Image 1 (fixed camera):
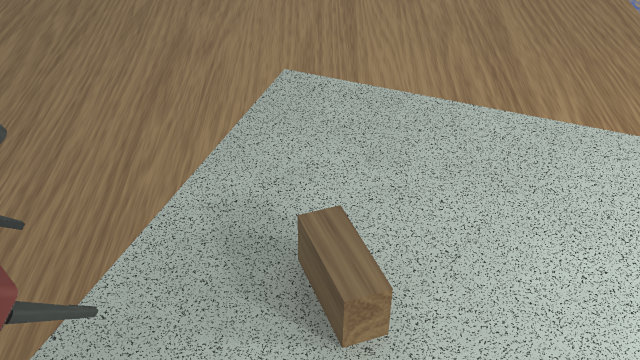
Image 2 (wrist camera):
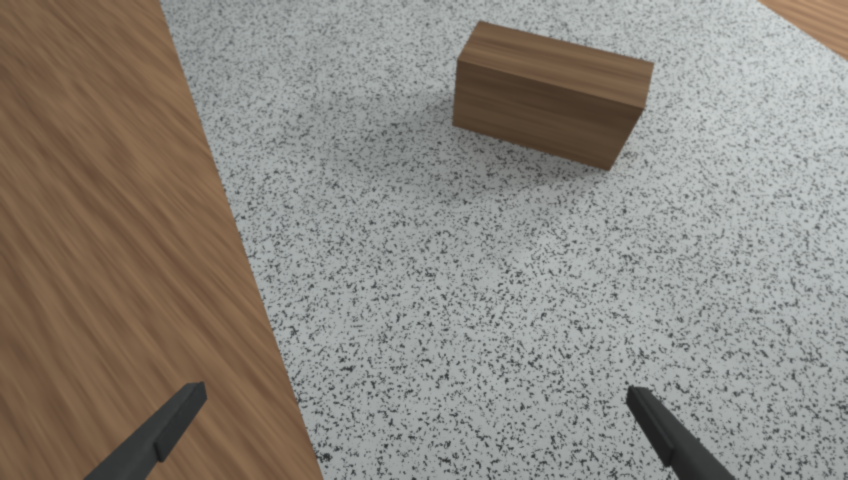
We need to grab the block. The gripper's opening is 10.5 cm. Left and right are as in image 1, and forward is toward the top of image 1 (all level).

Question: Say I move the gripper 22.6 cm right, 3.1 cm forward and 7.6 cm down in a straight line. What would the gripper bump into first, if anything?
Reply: The block
